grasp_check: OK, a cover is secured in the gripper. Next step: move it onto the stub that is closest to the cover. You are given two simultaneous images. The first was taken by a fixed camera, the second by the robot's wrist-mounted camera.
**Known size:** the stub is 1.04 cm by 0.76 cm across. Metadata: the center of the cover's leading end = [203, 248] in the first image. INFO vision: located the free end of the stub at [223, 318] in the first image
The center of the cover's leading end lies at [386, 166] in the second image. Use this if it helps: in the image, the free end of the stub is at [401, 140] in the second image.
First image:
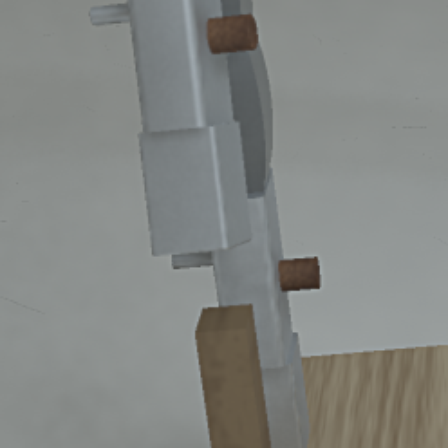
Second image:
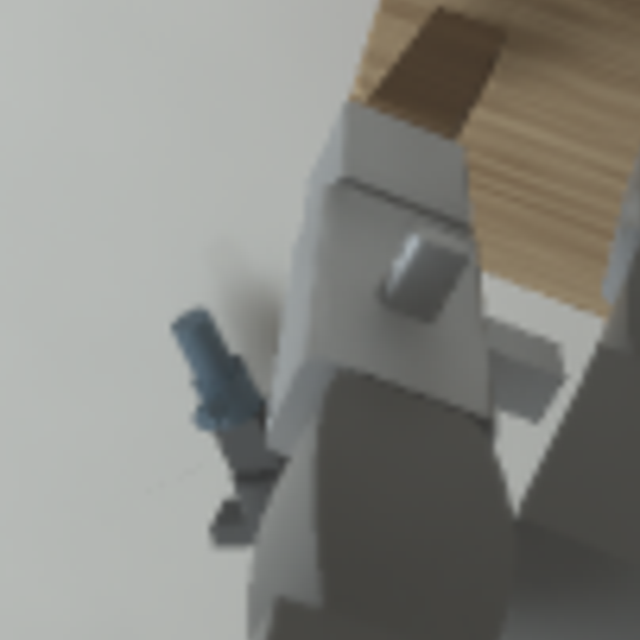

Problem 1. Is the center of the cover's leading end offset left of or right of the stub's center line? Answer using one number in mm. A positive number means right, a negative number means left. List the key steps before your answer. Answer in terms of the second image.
Leading end at [386, 166], stub at [401, 140]
Gap along the axis ≈ 11.0 mm
Pushed straight on, it lands at [409, 129]
Its miss has a component of 8.5 px right
Scale that way ≈ 8.34 px/mm
Offset = 8.5 / 8.34 = 1.0 mm
Answer: 1.0
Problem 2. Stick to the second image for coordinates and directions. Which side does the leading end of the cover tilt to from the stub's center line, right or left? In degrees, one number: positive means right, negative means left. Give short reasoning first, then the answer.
Leading end at [386, 166]
50 mm back along its center line: [381, 459]
If it were straight, that would be at [225, 416]
The difference has a component of 150.6 px right
At about 12.51 px/mm, that's 150.6 / 12.51 = 12.0 mm
Its back end leans asin(12.0 / 50) = 14° that way, so its leading end points left
Answer: -14
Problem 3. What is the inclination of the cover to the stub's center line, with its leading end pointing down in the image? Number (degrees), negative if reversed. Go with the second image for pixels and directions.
-3
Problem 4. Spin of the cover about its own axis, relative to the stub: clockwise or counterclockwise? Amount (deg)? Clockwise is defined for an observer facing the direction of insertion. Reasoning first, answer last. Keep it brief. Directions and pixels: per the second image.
Across its leading end, its midline runs from [325, 142] to [445, 189]
Matched to the stub, that would run from [322, 149] to [449, 182]
So it's rolled about 8° clockwise
Answer: Clockwise, 8 degrees
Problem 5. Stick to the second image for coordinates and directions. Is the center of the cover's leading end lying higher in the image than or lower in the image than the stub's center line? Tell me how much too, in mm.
Higher, 1.5 mm
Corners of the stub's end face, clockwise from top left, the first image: [202, 308], [252, 303], [245, 328], [194, 333]
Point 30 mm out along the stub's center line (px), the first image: [197, 124]
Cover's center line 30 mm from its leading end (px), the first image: [179, 44]
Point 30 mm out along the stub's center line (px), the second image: [327, 254]
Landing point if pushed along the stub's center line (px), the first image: [212, 317]
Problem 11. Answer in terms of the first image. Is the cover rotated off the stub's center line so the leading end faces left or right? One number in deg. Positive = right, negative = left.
-1
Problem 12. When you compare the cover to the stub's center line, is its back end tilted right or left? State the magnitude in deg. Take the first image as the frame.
Right, 1 degree
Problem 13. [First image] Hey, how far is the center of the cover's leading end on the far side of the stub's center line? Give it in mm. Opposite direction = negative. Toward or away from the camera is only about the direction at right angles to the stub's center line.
0.8
